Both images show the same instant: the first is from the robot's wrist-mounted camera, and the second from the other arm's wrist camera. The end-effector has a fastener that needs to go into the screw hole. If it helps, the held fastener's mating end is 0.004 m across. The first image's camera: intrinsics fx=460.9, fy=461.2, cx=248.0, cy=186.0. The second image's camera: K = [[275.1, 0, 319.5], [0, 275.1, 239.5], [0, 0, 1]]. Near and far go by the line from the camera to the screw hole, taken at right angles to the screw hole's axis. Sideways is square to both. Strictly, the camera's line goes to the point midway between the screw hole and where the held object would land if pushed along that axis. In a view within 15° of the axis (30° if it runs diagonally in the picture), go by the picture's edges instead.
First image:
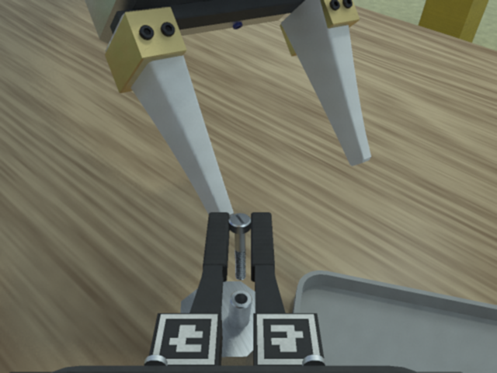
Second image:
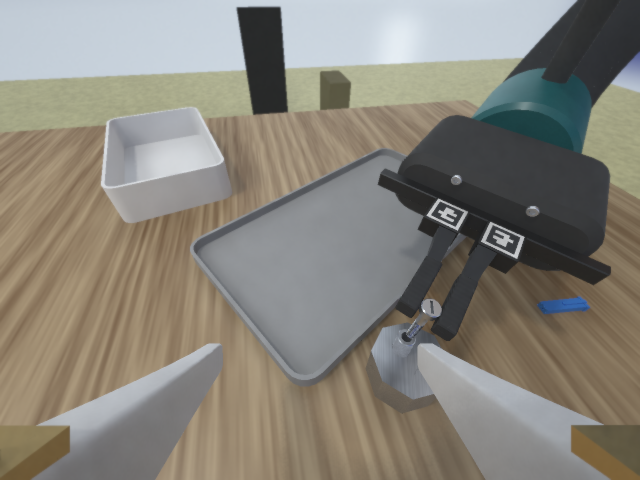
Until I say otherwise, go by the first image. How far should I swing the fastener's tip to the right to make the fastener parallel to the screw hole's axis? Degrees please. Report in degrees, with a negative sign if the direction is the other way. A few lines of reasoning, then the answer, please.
Tip at [240, 276]
20 mm back along its center line: [240, 235]
If it were straight, that would be at [244, 238]
The difference has a component of 5.2 px to the left
At about 2.86 px/mm, that's 5.2 / 2.86 = 1.8 mm
Its upper end leans asin(1.8 / 20) = 5° that way, so its tip points to the right
Answer: -5
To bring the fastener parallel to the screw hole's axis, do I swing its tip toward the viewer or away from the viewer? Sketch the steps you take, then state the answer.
If it were straight, the fastener would be seen about 40° from end-on
It's seen about 45° from end-on
Its upper end leans 45 - 40 = 5° away from the viewer, so its tip points toward the viewer
Answer: Away
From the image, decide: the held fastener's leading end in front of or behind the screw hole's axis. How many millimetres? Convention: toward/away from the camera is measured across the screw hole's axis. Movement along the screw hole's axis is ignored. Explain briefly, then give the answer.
The first image: tip at [240, 276], screw hole at [241, 298]
The second image: tip at [410, 334], screw hole at [406, 337]
Let g be the gap along the axis, d the offset away from the first image's camera, and s the offset to the right in the first image
s ≈ -1.2 mm
In the first image it looks 7.9 mm out along the axis: 0.61 g + 0.79 d = 7.9
In the second image it looks 2.0 mm out along the axis: 0.51 g - 0.85 d + 0.09 s = 2.0
Solving: g = 9.1 mm, d = 3.0 mm
Answer: Behind, 3.0 mm
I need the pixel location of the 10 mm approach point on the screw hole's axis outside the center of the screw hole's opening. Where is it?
[243, 281]
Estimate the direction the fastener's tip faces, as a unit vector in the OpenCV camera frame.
[0.00, 0.83, 0.56]
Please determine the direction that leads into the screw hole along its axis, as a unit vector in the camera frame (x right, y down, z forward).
[-0.09, 0.78, 0.62]
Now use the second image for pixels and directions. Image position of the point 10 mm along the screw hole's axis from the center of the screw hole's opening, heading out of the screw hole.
[411, 326]
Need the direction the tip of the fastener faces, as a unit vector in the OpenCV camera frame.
[-0.03, 0.63, 0.78]
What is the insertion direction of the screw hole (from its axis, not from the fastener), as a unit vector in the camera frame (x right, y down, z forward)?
[-0.01, 0.71, 0.70]
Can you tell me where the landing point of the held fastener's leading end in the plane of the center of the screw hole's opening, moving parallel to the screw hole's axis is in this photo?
[405, 343]
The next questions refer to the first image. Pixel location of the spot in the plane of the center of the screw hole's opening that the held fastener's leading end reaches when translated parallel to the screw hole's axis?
[238, 292]
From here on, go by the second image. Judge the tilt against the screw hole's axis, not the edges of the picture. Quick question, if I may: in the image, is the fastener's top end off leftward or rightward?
It is off 5° rightward.
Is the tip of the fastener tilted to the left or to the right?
The tip is tilted to the left.
